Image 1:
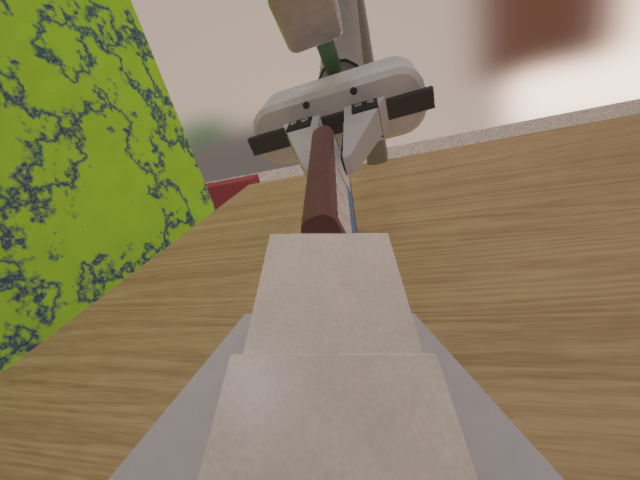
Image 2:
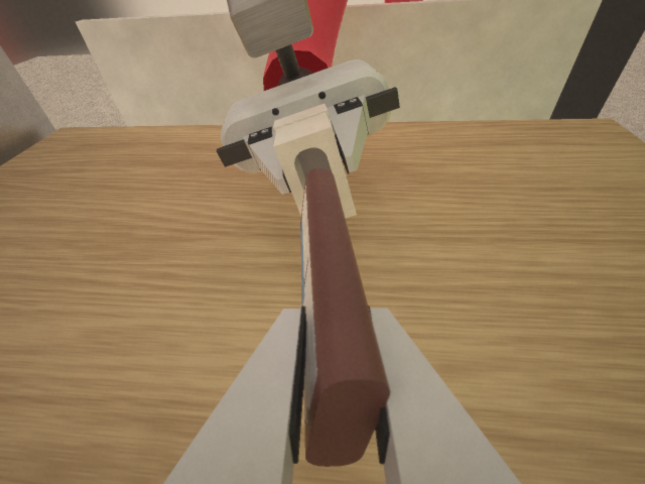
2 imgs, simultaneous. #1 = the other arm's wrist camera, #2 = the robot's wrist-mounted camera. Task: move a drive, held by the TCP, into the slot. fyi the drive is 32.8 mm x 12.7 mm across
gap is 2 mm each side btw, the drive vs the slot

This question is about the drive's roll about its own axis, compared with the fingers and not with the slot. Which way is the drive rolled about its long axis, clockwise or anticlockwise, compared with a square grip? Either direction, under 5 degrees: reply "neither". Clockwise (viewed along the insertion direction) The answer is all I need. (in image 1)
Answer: clockwise

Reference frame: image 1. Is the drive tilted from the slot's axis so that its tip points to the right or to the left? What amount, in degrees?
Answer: left, 1 degree

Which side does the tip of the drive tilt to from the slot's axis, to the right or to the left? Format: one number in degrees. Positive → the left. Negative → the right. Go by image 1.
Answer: 1

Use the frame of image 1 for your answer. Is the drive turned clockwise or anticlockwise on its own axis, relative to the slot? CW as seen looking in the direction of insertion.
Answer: clockwise

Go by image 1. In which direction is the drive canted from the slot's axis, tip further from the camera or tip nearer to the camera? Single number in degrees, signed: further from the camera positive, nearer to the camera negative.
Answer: -1

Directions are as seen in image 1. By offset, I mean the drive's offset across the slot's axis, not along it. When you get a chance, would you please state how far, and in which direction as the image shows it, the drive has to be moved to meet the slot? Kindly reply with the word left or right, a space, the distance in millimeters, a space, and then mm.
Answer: left 2 mm

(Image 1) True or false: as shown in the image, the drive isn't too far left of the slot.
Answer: True
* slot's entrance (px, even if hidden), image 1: (328, 301)
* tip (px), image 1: (333, 253)
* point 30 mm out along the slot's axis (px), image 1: (327, 240)
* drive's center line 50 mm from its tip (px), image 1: (331, 188)
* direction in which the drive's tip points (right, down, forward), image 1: [-0.02, 0.59, -0.81]
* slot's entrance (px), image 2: (318, 183)
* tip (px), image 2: (316, 202)
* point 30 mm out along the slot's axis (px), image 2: (322, 209)
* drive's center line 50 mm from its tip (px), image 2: (325, 272)
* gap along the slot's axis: 22 mm
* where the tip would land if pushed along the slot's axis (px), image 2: (314, 184)
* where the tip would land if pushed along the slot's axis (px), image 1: (335, 301)
